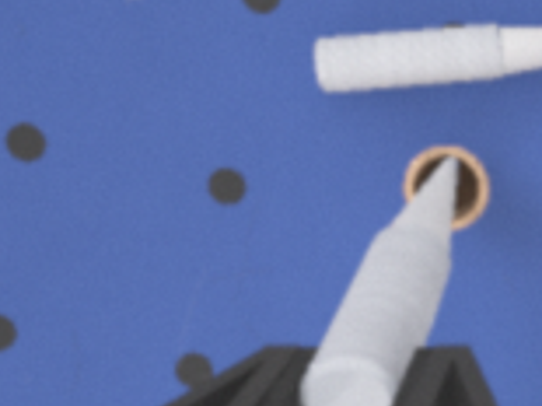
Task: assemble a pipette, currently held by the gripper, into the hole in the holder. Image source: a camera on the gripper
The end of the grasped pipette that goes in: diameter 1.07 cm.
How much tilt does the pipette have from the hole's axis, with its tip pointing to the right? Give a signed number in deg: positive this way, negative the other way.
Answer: 8
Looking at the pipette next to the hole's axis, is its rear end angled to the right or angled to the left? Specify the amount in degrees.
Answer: Left, 8 degrees
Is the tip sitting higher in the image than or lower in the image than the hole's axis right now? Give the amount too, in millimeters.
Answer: Higher, 5 mm
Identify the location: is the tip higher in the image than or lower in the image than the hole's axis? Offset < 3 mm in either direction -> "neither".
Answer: Higher
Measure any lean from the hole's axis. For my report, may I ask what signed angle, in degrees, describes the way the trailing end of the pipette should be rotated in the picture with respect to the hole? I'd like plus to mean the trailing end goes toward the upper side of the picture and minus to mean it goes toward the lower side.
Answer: +19°
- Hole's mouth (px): (446, 188)
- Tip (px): (451, 162)
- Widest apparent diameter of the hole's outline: 68 px
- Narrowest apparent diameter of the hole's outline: 66 px
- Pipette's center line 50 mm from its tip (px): (402, 280)
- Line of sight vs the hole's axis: 2 degrees
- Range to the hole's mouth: 22.6 cm
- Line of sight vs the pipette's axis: 21 degrees
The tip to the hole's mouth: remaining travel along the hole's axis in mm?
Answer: Unclear when looking along the axis: about 0 to 13 mm. A look from the side would help.
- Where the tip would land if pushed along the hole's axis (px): (452, 161)
